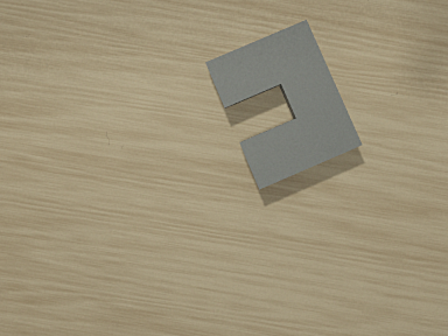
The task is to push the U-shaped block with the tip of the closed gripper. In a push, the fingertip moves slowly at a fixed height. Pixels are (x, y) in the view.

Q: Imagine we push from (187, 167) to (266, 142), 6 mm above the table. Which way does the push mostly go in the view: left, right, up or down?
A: right

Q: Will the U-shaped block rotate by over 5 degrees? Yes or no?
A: Yes
